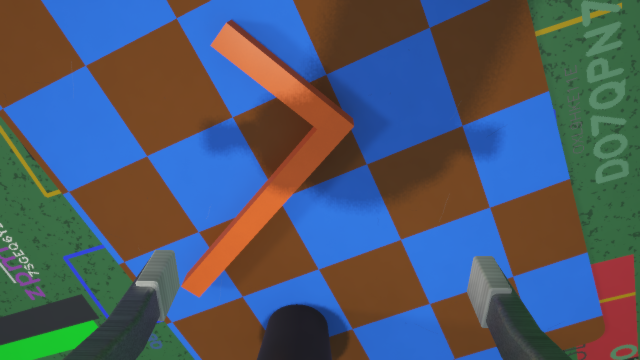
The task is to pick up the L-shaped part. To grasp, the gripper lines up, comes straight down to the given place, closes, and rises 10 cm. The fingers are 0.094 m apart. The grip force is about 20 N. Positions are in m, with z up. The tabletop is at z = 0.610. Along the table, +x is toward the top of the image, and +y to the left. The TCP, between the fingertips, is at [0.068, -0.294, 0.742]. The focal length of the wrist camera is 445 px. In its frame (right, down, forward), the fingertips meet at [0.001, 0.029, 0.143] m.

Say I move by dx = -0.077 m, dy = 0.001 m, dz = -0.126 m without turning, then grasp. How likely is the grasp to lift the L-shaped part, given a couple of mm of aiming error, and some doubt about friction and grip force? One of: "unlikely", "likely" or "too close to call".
unlikely

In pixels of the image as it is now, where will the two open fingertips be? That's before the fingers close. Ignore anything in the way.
[251, 244] and [395, 247]

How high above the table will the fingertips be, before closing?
0.006 m

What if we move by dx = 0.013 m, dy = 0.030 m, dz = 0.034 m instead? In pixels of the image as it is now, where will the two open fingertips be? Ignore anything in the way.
[5, 312] and [394, 320]
